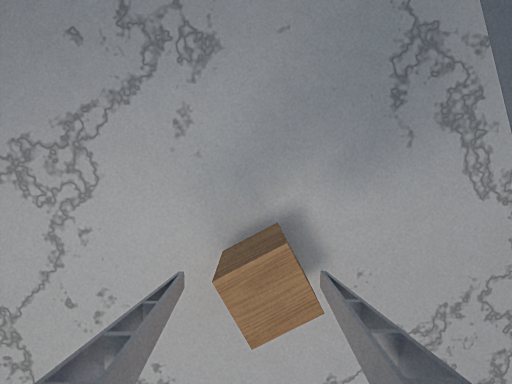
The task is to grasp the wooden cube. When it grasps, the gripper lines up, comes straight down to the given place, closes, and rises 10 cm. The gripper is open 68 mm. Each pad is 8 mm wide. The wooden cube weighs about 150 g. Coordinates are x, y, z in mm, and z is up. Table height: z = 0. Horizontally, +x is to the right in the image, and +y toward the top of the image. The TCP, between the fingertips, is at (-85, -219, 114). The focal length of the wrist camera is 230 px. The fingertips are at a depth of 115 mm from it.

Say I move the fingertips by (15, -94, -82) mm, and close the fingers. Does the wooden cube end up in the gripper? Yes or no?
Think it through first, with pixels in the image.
Open fingertips: (231, 334) and (307, 334)
Their height above the table: 33 mm
Way in: clear.
Between the pads: nothing. They close 6 mm to the side of it.
Answer: No
